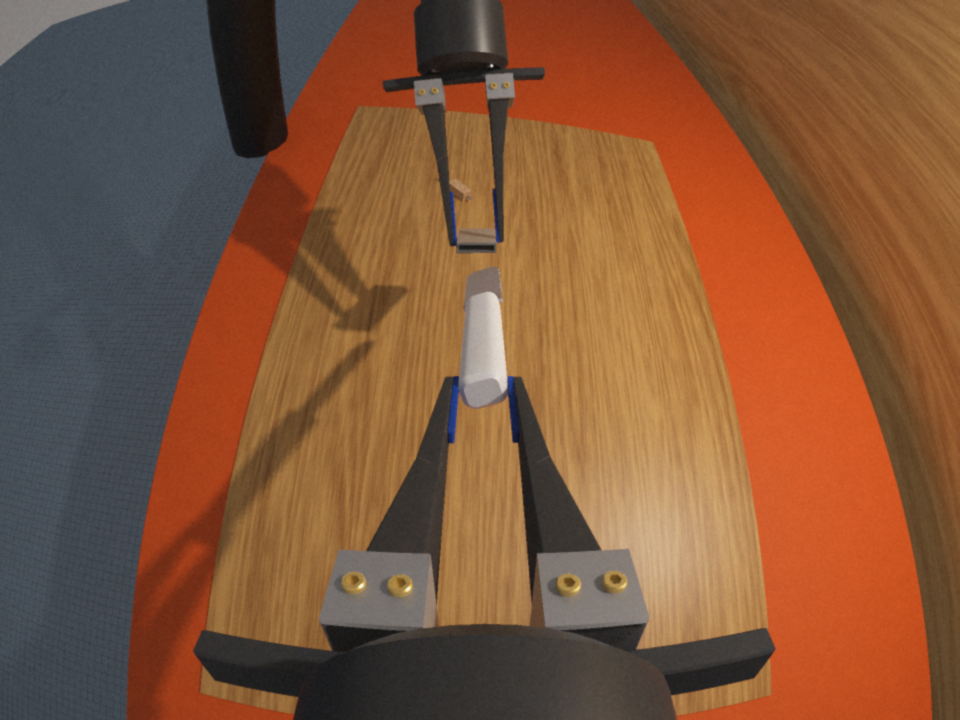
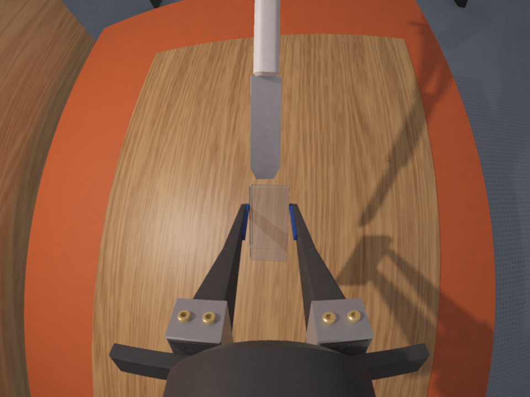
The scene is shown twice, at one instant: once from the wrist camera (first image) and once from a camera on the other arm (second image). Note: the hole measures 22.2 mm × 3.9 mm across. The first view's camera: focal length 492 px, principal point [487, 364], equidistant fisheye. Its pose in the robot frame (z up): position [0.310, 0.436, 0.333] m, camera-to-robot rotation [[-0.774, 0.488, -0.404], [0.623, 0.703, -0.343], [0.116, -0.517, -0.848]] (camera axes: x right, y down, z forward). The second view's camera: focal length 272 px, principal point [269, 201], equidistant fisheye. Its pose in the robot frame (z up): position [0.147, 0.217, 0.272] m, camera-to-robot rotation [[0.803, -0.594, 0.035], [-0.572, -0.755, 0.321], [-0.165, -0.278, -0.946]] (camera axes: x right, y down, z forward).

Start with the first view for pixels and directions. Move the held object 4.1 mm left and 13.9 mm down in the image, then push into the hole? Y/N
No. That move goes the wrong way. Twist the held object 17° clockwise, as seen from its back end. Move the held object 4.1 mm left and 13.9 mm up in the image. Then push it straight in.
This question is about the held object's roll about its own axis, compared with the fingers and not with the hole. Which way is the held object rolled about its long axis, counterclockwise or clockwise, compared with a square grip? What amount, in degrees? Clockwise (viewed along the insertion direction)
17° counterclockwise
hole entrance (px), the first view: [476, 248]
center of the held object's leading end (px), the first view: [483, 270]
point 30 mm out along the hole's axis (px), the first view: [475, 259]
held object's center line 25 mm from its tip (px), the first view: [483, 281]
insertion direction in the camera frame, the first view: [-0.01, -0.44, 0.90]
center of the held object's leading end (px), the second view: [265, 178]
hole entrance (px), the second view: [269, 185]
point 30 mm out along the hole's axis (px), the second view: [270, 136]
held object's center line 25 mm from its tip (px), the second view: [265, 141]
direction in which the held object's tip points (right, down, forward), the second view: [-0.01, 0.96, 0.29]
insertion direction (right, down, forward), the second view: [-0.01, 0.96, 0.29]
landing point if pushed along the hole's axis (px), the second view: [265, 180]
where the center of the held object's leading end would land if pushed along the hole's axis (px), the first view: [483, 269]
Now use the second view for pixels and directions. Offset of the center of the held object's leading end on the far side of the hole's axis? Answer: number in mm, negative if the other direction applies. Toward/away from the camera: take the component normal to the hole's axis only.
14.2
